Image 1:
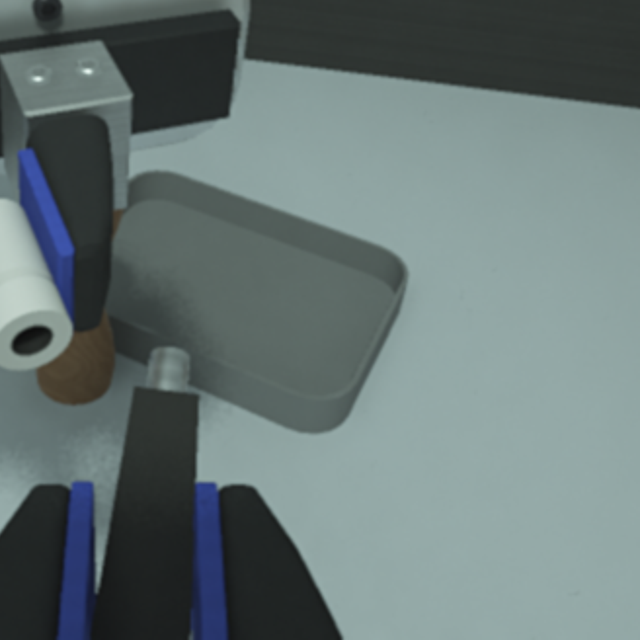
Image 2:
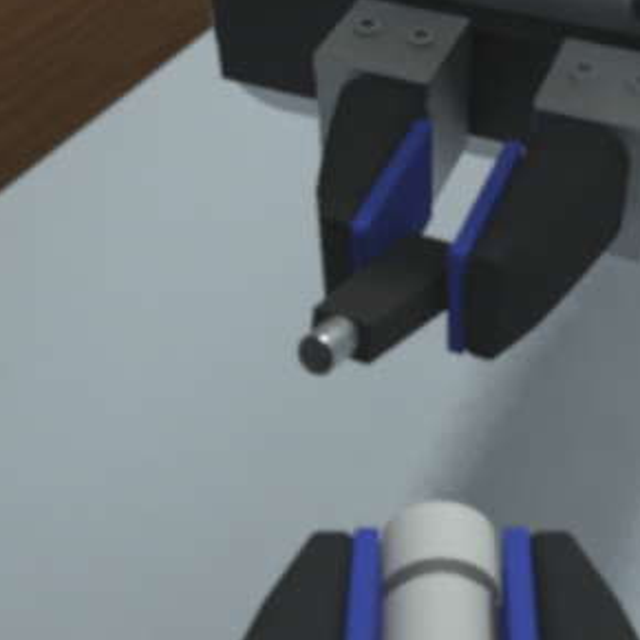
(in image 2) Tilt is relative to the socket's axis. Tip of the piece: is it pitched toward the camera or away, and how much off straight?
Toward, 16°

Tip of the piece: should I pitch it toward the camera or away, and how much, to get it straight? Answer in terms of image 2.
Away, 16°

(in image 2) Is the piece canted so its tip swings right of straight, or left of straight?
Left

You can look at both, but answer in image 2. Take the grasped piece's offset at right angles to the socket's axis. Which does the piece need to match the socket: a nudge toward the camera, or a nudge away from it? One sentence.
It needs a nudge away from the camera.

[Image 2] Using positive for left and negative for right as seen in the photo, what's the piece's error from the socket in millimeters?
+12.8 mm

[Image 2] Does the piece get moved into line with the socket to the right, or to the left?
right

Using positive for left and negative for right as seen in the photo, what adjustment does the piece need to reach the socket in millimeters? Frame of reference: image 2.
-12.8 mm
